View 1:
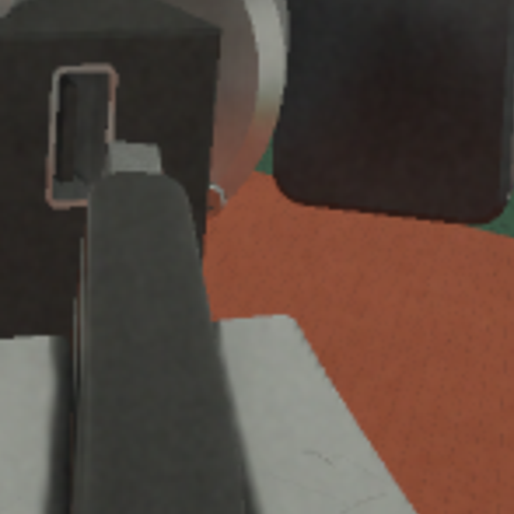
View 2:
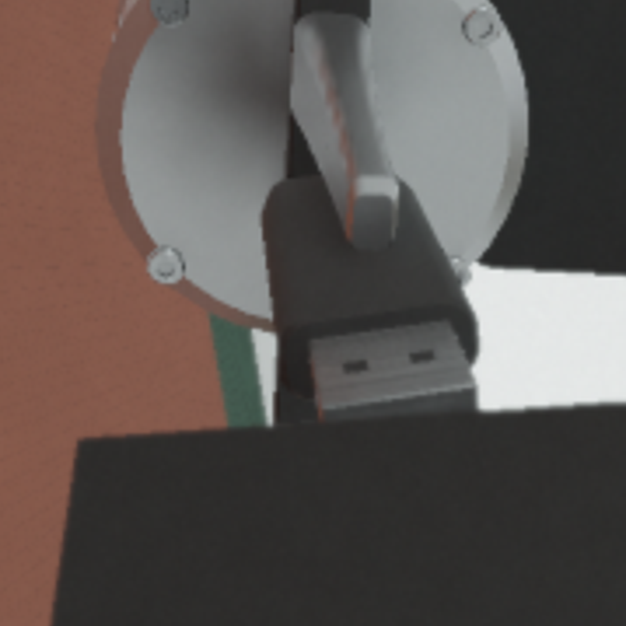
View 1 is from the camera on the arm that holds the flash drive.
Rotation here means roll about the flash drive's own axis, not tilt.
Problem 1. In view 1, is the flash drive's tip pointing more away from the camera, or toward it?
Away

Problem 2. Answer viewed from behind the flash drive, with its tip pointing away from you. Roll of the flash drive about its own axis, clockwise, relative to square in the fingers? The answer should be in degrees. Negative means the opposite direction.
10
